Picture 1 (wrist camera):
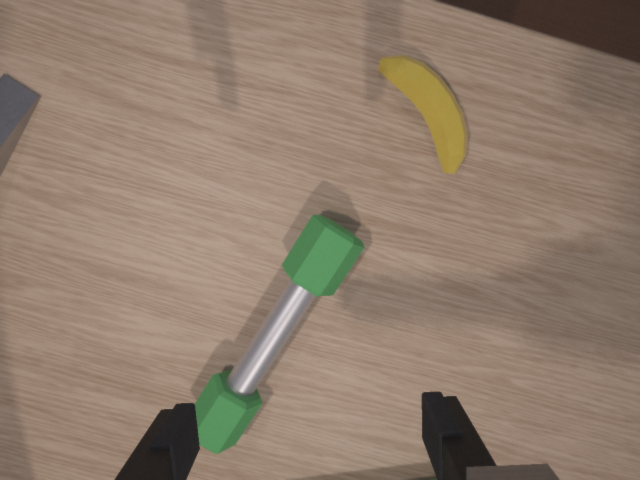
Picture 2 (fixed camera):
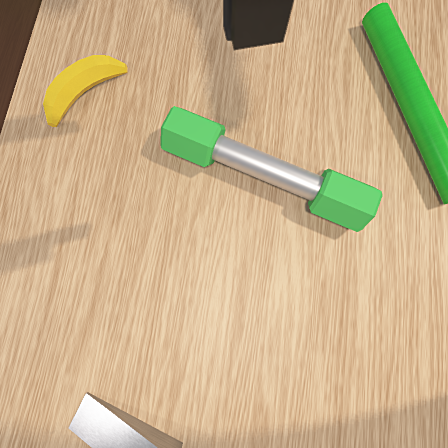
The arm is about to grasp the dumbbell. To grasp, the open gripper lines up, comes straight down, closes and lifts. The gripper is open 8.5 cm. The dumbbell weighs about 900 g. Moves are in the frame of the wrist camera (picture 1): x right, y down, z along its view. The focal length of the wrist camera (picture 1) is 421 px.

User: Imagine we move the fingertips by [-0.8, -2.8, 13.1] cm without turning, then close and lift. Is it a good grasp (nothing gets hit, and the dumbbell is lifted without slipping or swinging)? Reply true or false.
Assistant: false

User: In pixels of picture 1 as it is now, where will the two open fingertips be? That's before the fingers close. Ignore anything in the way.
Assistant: [241, 302] and [364, 296]

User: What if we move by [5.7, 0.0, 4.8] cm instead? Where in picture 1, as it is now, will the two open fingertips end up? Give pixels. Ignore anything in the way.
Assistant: [342, 384] and [514, 376]

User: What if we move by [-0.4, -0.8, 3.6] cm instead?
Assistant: [211, 375] and [394, 366]

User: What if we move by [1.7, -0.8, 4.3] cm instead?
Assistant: [258, 369] and [435, 361]

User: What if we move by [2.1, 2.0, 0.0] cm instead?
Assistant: [252, 477] and [476, 467]

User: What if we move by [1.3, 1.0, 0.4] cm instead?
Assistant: [233, 448] and [451, 438]

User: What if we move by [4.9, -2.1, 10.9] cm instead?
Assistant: [323, 317] and [457, 311]

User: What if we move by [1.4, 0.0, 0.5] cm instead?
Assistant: [238, 420] and [455, 410]
